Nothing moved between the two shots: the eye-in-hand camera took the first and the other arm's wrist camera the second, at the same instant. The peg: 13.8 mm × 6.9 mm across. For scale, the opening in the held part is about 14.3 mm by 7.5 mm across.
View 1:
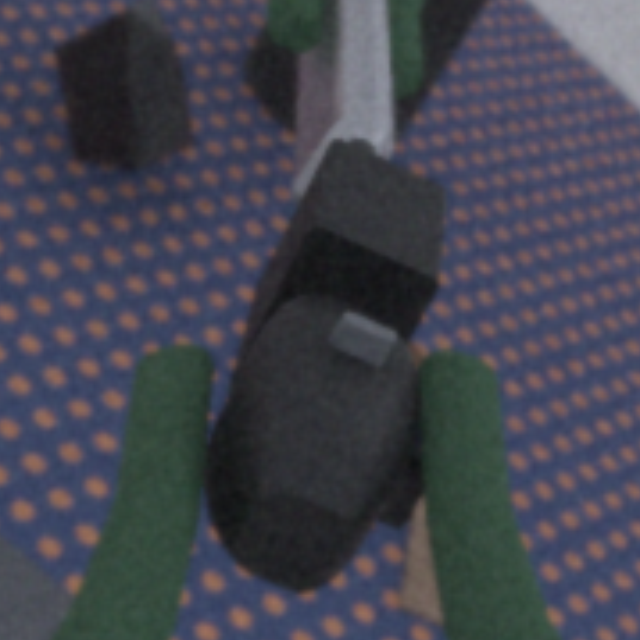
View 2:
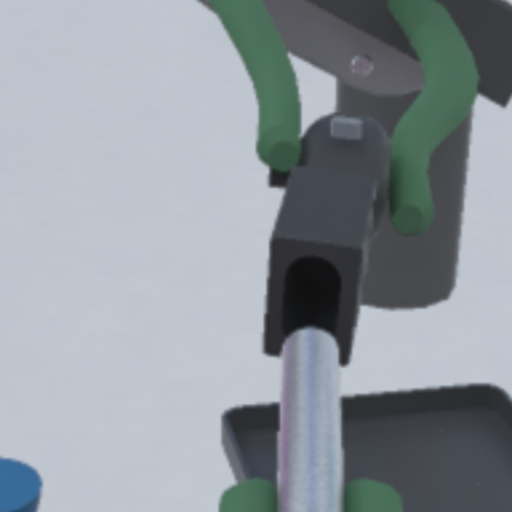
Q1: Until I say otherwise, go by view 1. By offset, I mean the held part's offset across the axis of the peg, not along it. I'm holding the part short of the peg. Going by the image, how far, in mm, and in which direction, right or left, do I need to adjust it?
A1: 1 mm, left
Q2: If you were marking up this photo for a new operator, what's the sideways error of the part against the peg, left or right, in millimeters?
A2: Right, 1 mm
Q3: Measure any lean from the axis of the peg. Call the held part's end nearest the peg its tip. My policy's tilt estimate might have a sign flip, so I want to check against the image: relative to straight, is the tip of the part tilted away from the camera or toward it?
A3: The tip is tilted away from the camera.
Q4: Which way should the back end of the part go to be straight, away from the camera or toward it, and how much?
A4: Away from the camera, 6.6 degrees.
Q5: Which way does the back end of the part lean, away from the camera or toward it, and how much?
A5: Toward the camera, 6.6 degrees.
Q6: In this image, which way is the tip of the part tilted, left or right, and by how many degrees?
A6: Right, 4.9 degrees
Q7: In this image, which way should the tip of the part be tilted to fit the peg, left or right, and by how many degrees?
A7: Left, 4.9 degrees
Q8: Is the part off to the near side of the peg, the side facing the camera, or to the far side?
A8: near
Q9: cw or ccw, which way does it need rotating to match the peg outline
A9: cw
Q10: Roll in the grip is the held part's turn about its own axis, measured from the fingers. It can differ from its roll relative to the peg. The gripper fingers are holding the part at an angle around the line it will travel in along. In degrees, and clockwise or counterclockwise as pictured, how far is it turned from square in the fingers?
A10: 23.3 degrees, clockwise
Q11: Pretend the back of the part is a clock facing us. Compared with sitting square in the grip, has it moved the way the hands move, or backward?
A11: It has moved the way the hands move, 23.3°.
